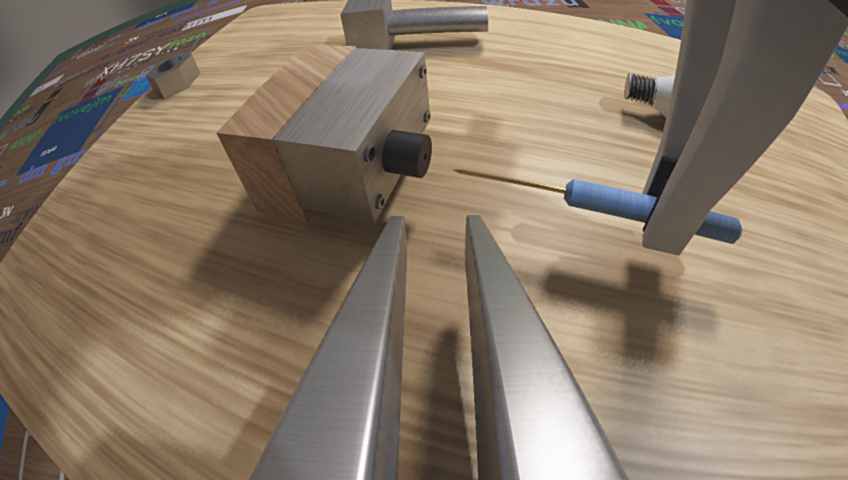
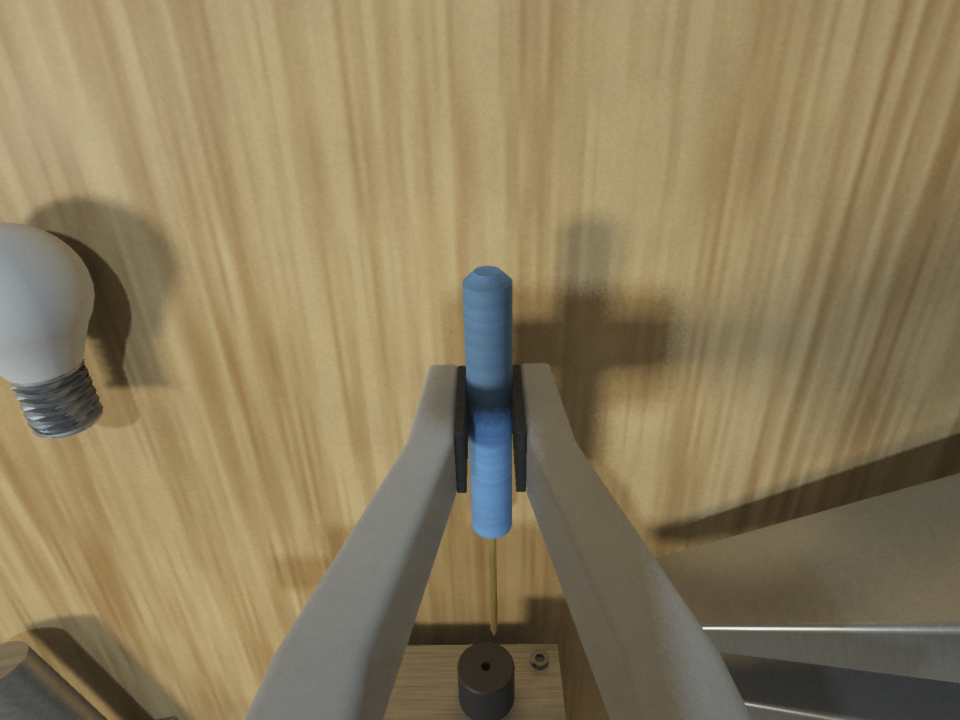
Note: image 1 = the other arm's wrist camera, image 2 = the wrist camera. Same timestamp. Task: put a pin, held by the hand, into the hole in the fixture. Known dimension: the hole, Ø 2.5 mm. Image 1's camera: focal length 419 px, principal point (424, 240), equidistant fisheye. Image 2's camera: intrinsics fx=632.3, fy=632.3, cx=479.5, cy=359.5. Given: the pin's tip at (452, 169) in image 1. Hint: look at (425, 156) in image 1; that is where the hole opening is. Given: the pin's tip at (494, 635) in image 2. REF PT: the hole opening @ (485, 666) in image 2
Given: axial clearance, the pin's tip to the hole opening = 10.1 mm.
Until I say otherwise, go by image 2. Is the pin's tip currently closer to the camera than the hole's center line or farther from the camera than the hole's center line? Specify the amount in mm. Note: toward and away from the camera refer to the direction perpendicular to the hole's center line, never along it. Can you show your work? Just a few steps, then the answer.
Image 2: tip at (494, 635), hole at (485, 666)
Image 1: tip at (452, 169), hole at (425, 156)
Let g be the gap along the axis, d the offset away from image 2's camera, and s the offset to the right in image 2
s ≈ 2.3 mm
In image 2 it looks 6.9 mm out along the axis: 0.56 g + 0.83 d - 0.01 s = 6.9
In image 1 it looks 9.6 mm out along the axis: 0.96 g + 0.2 d - 0.21 s = 9.6
Solving: g = 10.2 mm, d = 1.5 mm
=> farther, 1.5 mm
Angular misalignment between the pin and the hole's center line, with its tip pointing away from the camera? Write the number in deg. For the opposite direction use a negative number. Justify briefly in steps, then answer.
If it were straight, the pin would be seen about 36° from end-on
It's seen about 36° from end-on
Its rear end leans 36 - 36 = 0°
=> 0
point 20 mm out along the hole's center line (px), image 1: (484, 167)
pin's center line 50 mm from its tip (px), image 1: (605, 199)
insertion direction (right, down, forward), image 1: [-0.94, -0.21, 0.26]
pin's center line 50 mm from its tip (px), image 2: (491, 484)
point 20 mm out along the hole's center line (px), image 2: (484, 615)
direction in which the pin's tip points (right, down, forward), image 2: [0.02, 0.86, 0.51]
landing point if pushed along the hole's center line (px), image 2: (494, 660)
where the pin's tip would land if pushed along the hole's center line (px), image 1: (423, 164)
